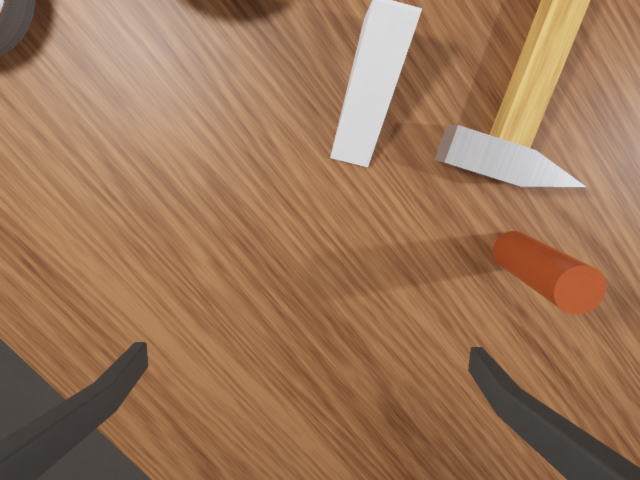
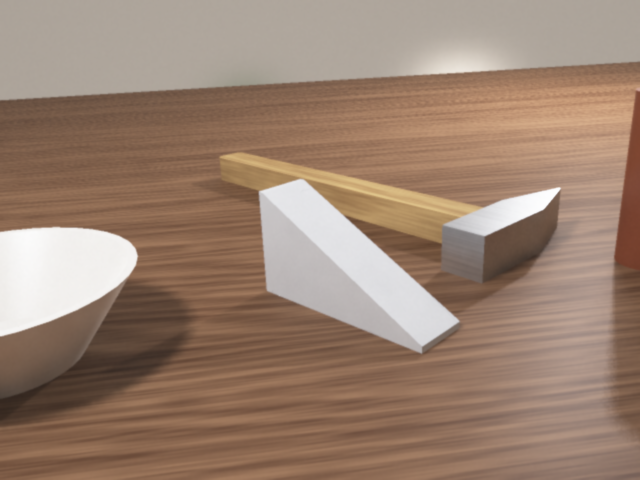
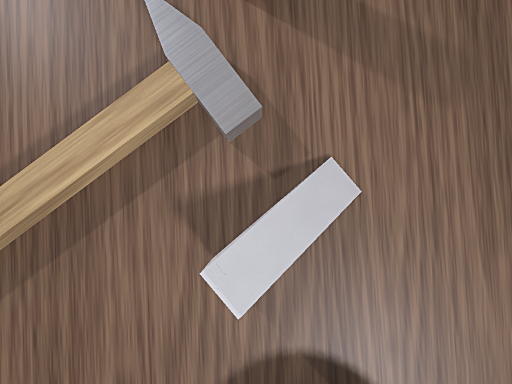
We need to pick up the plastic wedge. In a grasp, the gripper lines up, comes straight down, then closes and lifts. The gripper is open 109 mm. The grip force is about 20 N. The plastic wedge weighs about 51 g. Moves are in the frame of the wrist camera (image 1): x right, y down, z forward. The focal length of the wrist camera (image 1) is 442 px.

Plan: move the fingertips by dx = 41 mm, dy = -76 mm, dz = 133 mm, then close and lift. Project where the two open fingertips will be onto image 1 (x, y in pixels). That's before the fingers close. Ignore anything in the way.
(292, 181) and (462, 185)

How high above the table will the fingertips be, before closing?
14 mm

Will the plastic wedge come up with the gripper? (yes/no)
no

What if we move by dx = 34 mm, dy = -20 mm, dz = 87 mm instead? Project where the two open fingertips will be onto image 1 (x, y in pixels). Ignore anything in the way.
(275, 275) and (478, 278)
